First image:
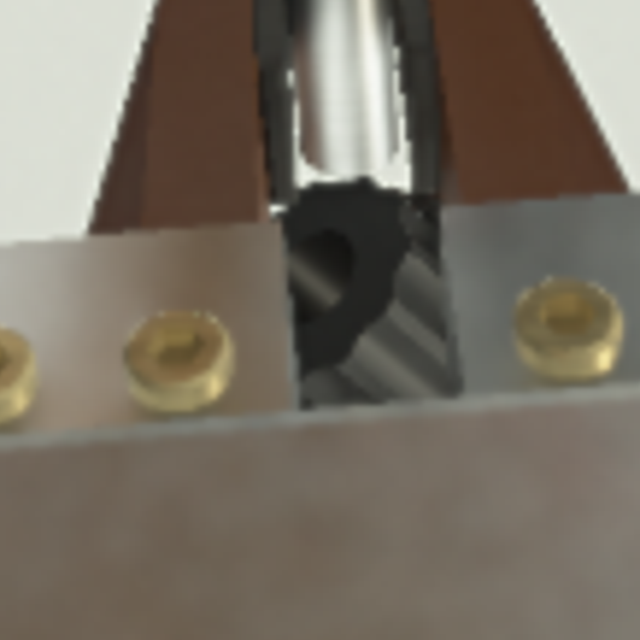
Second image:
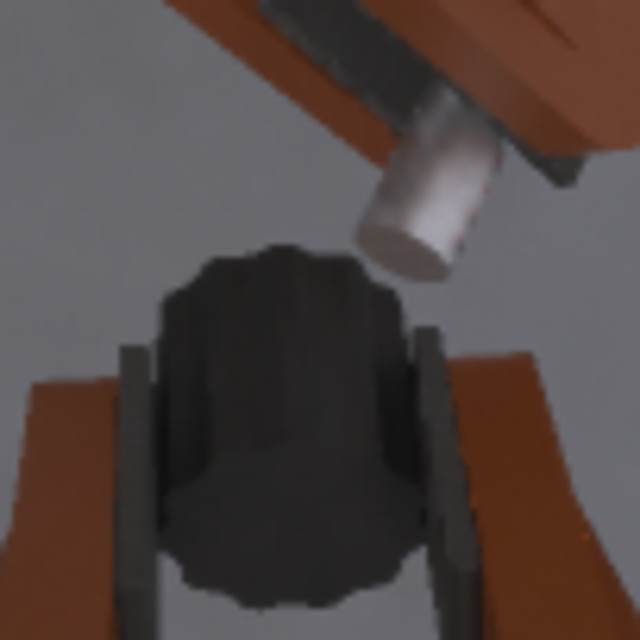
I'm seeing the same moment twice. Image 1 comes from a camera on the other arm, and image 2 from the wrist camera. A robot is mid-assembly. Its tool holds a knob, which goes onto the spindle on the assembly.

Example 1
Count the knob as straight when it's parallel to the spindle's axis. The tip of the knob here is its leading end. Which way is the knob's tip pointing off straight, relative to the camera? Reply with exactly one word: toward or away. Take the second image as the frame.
away

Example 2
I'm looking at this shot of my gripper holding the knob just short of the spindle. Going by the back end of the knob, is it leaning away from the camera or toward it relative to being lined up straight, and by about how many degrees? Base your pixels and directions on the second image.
Toward the camera, 25°
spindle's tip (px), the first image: (349, 143)
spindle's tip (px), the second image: (401, 254)
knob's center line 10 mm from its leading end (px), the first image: (405, 355)
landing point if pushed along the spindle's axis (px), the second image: (333, 225)
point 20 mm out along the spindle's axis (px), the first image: (367, 378)
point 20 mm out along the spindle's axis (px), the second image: (256, 558)
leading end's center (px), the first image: (311, 276)

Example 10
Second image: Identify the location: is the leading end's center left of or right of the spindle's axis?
left

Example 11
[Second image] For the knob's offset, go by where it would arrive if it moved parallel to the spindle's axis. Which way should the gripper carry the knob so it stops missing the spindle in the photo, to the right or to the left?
It should carry it to the right.

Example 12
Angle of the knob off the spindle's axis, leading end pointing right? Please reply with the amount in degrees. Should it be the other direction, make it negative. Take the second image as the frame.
-22

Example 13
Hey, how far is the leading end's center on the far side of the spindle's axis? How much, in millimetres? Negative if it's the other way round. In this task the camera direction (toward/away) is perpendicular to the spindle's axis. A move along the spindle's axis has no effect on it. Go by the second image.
0.6

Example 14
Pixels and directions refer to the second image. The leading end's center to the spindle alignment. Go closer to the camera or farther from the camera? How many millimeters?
0.6 mm closer
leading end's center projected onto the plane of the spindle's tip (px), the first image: (303, 184)
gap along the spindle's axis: 7.5 mm
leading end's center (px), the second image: (279, 333)
